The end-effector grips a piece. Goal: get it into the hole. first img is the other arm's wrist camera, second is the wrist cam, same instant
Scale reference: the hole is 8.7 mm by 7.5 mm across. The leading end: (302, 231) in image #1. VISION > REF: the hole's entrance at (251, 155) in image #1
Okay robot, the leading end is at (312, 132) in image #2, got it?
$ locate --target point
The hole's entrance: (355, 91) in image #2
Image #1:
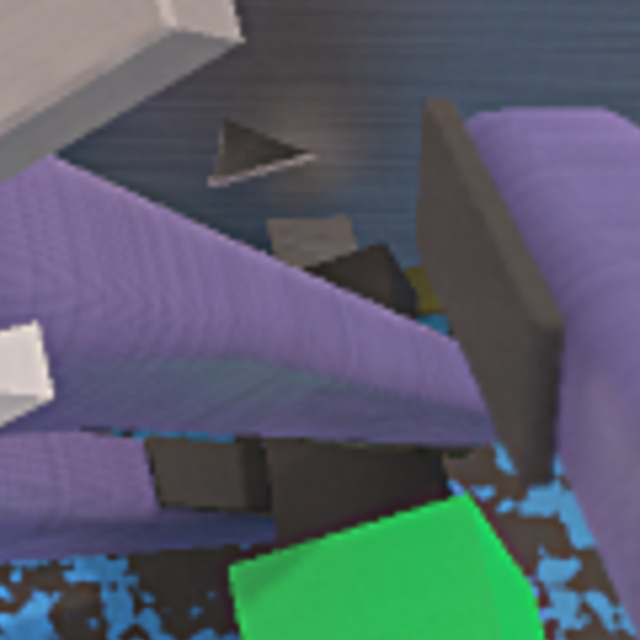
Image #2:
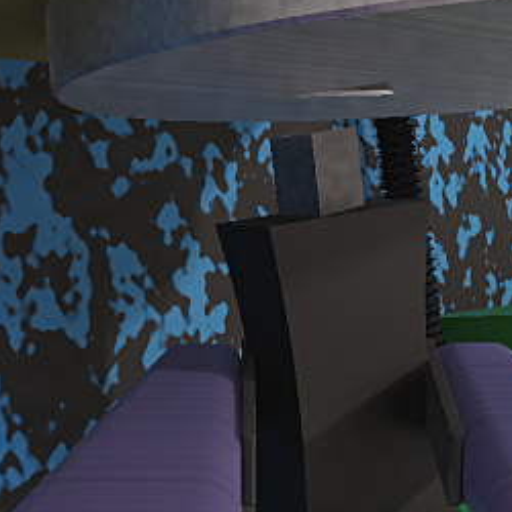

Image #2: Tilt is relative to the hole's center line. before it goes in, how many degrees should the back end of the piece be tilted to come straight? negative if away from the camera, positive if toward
+6°

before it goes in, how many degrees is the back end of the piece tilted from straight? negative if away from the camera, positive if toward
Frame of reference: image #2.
-6°
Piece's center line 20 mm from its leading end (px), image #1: (349, 435)
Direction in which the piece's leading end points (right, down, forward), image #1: [-0.11, -0.81, 0.58]
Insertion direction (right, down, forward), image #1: [0.01, -0.79, 0.61]
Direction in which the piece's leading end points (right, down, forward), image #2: [-0.12, -0.98, -0.15]
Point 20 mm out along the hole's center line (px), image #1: (268, 356)
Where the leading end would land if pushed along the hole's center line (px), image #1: (300, 210)
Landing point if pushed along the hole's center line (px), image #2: (310, 105)

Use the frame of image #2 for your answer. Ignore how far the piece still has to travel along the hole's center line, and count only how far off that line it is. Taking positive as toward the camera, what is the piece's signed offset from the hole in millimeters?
-8.7 mm

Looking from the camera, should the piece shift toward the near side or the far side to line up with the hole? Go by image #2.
Near side
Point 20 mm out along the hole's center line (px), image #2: (373, 356)

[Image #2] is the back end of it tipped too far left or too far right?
right

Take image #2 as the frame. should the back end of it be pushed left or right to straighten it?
left

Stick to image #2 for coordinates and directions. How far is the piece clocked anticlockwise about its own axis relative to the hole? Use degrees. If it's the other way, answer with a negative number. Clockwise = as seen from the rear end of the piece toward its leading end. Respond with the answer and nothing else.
+27

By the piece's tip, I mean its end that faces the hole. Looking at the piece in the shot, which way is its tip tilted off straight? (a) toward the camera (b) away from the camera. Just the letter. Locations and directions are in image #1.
a
